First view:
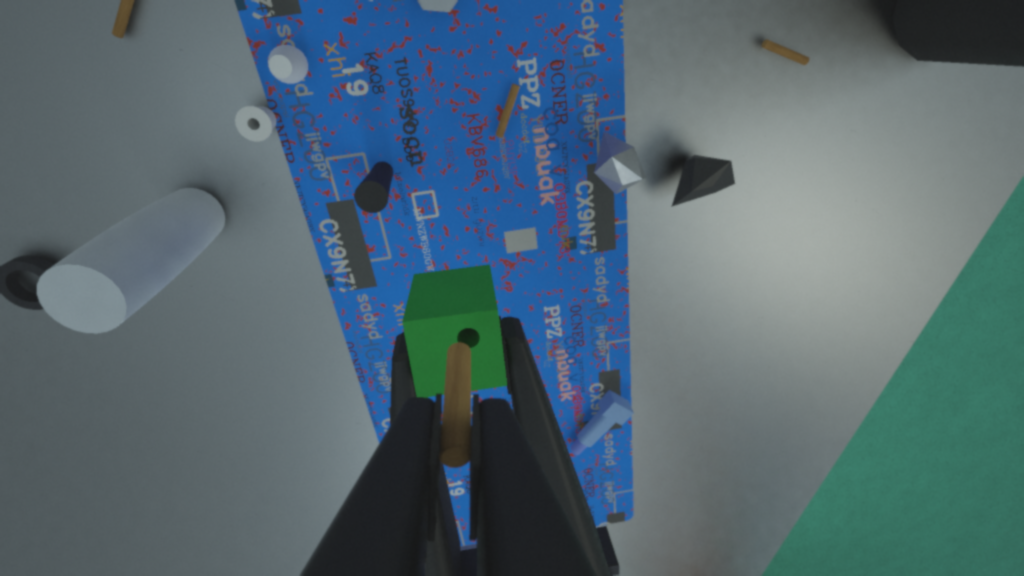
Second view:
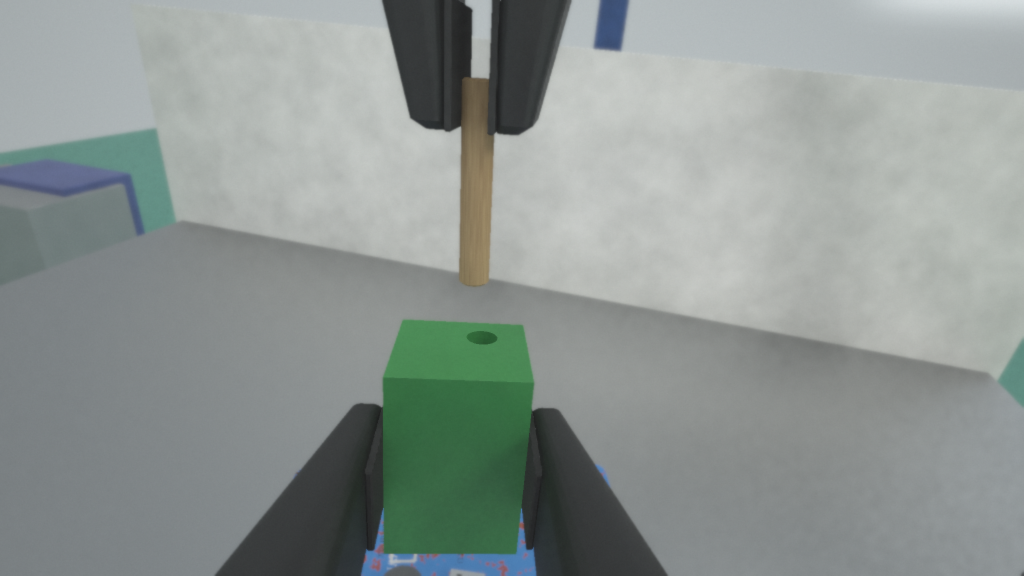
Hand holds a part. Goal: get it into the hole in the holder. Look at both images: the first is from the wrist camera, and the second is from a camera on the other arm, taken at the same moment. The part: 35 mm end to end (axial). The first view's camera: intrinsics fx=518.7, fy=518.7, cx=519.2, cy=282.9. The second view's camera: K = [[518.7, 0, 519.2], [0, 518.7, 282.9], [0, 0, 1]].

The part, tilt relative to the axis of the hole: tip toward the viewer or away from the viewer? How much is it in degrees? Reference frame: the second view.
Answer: 3.4 deg away
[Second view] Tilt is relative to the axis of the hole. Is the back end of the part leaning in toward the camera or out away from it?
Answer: toward
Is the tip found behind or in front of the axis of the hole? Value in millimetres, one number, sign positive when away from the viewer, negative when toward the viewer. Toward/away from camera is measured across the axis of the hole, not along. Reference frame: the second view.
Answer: 1.8
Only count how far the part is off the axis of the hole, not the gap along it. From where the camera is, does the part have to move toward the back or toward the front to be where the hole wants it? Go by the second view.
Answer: front
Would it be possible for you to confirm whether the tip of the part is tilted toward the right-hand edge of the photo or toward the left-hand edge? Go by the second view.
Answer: It is tilted toward the right-hand edge.
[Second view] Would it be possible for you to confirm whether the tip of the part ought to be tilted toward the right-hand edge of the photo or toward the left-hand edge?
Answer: It ought to be tilted toward the left-hand edge.
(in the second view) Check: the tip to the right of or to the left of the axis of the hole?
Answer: left
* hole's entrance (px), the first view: (468, 338)
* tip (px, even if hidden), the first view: (459, 351)
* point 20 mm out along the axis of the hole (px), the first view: (469, 379)
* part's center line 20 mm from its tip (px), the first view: (457, 405)
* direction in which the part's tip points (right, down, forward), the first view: [-0.09, -0.41, 0.91]
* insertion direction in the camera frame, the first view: [-0.11, -0.35, 0.93]
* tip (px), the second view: (473, 281)
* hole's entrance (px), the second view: (482, 337)
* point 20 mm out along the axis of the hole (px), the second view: (488, 232)
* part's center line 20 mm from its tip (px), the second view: (476, 171)
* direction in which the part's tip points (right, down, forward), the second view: [-0.06, 0.92, 0.39]
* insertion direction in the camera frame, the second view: [-0.08, 0.94, 0.33]
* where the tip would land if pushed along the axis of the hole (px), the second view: (470, 332)
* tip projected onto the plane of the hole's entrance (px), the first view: (459, 332)
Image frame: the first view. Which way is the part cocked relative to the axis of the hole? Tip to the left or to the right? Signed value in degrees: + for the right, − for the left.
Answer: 1.2
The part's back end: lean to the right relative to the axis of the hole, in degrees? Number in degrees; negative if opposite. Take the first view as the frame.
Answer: -1.2
